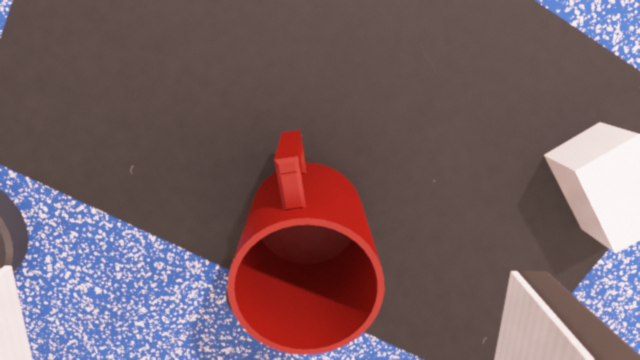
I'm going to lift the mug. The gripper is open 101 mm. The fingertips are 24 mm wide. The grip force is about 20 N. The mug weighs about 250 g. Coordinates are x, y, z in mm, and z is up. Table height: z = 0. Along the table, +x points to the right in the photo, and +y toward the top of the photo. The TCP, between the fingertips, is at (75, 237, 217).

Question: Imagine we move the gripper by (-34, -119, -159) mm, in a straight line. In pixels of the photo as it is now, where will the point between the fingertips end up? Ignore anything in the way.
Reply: (243, 323)

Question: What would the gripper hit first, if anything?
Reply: The mug

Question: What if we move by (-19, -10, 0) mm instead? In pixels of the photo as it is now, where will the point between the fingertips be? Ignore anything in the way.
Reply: (181, 359)

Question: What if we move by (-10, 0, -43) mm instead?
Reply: (247, 231)

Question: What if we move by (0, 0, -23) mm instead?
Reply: (274, 263)

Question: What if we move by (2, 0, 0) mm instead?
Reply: (276, 316)
